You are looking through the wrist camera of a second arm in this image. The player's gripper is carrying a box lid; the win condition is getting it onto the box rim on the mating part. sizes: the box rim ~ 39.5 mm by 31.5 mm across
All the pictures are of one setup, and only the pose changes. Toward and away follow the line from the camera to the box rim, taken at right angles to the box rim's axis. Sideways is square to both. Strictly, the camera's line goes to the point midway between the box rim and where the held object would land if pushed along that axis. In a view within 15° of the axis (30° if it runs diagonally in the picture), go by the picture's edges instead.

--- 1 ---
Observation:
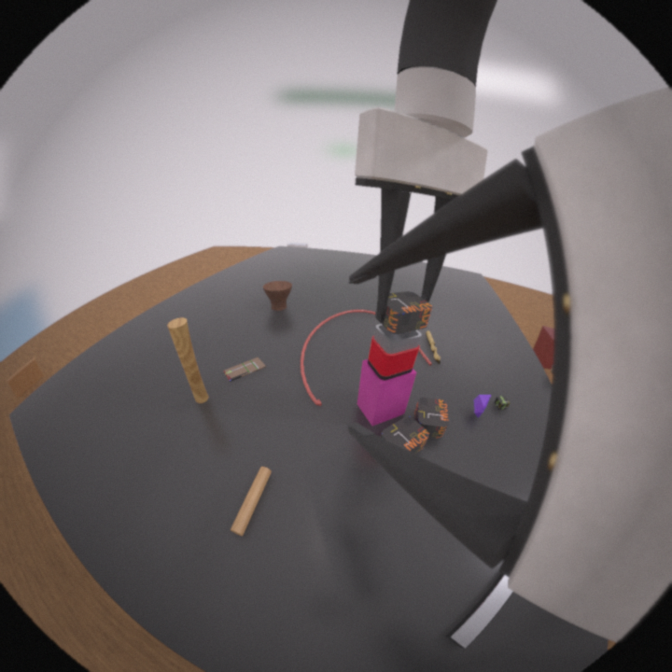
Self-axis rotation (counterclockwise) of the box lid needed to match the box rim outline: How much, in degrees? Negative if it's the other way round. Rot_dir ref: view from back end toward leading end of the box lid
0

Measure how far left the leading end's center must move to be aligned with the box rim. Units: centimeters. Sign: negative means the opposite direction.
0.00

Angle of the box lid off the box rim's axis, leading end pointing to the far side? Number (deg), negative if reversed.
0

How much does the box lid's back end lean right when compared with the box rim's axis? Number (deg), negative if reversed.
0

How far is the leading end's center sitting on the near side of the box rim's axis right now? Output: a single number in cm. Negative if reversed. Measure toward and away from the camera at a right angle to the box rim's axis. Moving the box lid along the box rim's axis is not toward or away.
0.00

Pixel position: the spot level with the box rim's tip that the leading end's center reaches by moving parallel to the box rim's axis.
(398, 330)

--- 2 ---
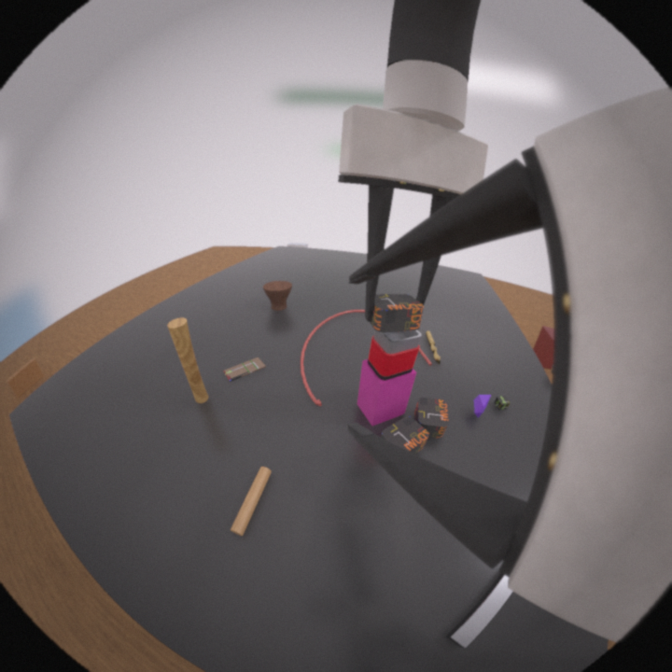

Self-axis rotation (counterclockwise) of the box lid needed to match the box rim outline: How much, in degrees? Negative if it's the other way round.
13

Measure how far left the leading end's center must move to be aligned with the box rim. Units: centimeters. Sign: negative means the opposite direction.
-0.75

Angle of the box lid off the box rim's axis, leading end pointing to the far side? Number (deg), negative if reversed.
-5

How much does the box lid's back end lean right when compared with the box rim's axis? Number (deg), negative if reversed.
-4

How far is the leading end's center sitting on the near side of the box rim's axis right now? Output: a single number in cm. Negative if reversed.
0.83

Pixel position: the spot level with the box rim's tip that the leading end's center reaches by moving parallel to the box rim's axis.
(390, 333)

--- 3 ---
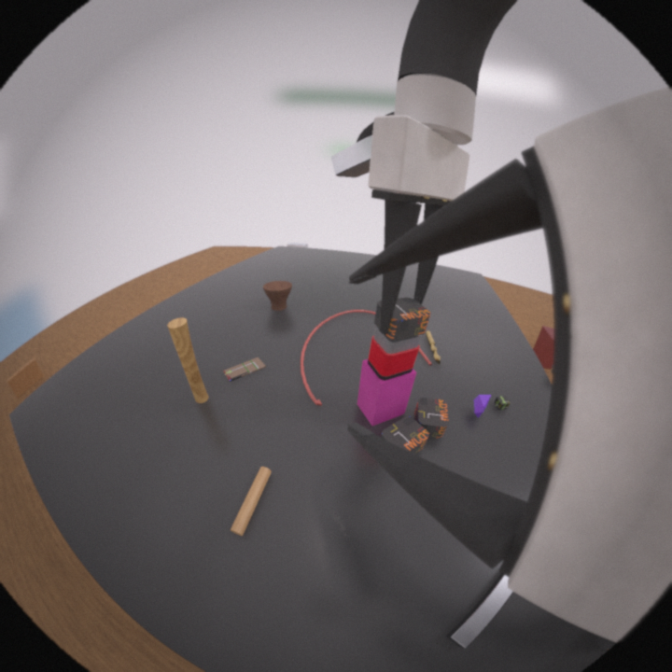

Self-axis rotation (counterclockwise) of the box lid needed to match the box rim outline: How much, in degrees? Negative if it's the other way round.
0

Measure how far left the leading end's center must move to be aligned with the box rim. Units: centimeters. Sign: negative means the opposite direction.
0.01

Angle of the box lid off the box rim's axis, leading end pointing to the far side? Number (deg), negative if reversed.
0

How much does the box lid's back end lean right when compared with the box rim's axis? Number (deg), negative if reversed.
0

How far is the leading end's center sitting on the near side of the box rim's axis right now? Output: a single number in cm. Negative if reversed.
0.01

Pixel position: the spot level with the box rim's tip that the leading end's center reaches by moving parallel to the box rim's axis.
(398, 330)

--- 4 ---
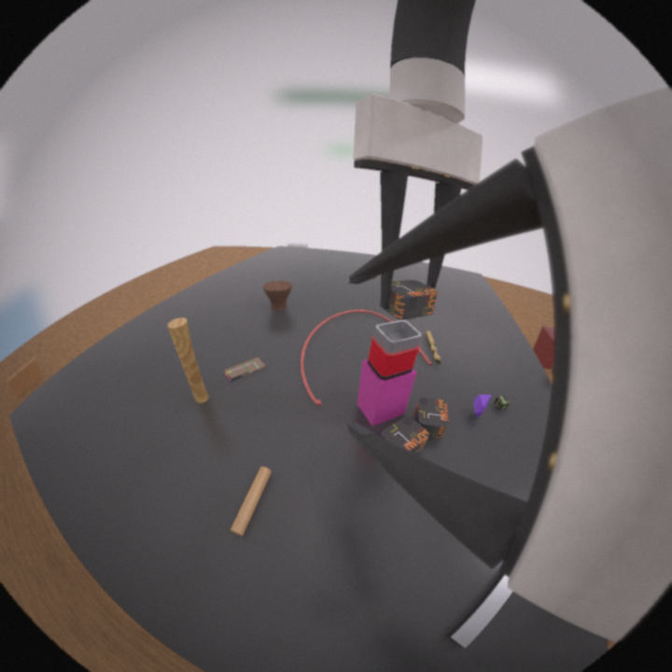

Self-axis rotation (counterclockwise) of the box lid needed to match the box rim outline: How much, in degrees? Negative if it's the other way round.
-2

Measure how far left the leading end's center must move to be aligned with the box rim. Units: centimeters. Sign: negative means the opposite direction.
0.26

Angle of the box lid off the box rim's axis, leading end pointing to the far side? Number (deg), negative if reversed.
-3

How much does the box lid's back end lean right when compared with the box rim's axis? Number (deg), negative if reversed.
-3

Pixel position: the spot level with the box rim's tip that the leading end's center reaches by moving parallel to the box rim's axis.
(401, 330)

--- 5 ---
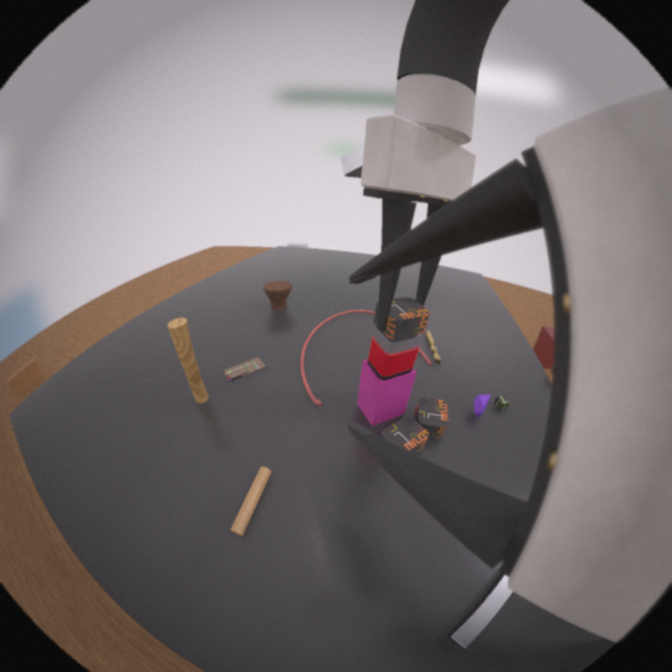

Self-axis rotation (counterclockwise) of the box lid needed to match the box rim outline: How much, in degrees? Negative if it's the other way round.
0

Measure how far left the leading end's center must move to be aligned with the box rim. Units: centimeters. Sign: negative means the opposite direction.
-0.05

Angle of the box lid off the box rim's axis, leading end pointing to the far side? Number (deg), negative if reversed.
0

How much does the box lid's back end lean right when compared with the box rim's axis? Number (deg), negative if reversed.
0

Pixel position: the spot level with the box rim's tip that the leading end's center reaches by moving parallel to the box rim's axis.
(398, 330)

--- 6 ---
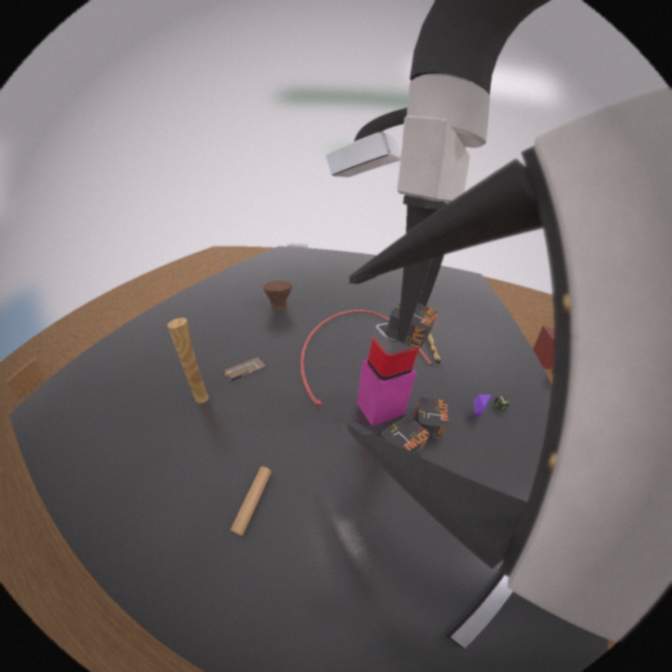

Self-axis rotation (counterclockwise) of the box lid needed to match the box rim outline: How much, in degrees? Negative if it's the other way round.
-32

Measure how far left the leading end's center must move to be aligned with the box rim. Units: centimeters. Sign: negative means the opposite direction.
1.06

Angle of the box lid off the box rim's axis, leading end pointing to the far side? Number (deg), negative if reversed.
0

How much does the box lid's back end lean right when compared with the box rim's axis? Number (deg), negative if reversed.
3

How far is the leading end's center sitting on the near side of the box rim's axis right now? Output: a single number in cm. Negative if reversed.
0.38

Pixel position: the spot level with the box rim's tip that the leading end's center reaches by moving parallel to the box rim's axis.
(408, 335)

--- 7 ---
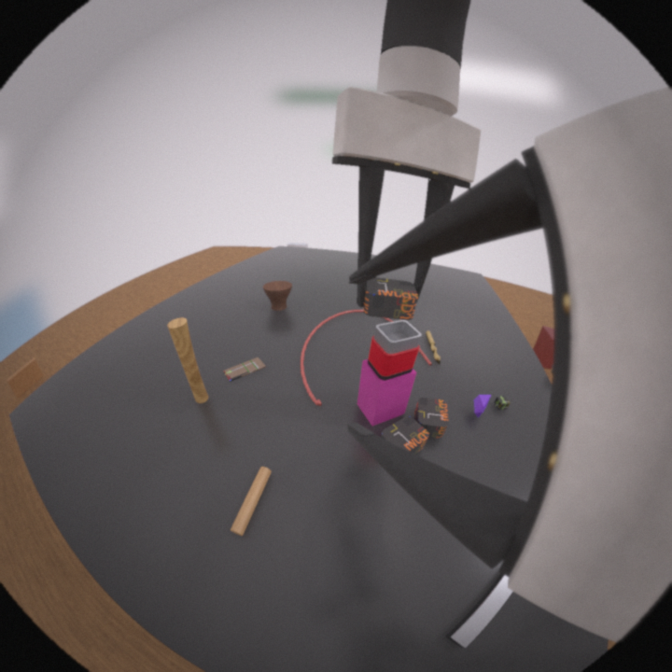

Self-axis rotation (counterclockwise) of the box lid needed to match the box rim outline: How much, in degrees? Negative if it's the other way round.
30

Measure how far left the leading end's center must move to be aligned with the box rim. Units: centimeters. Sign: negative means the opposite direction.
-1.49

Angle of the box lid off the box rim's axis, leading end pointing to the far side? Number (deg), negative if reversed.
1

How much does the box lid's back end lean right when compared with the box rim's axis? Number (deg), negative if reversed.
-1

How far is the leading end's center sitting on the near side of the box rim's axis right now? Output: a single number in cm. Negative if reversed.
0.69

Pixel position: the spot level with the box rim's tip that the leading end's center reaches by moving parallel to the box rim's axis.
(383, 330)

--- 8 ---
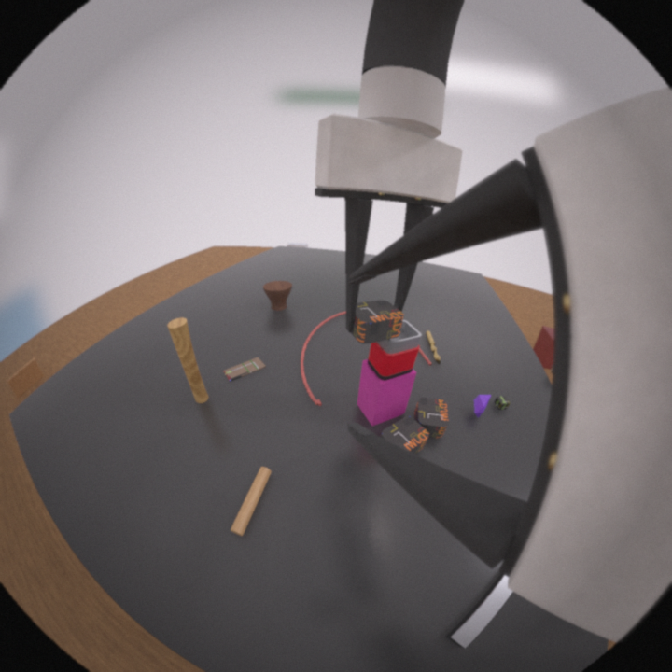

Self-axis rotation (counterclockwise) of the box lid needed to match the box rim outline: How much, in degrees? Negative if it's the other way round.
0

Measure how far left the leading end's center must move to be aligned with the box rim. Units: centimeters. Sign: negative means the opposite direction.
-2.49

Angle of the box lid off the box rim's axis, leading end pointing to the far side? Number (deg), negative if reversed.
-2

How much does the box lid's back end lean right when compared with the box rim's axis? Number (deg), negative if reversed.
-1

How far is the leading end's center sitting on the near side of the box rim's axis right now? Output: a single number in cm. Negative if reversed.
1.27

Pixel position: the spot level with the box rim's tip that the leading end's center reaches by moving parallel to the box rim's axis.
(372, 332)
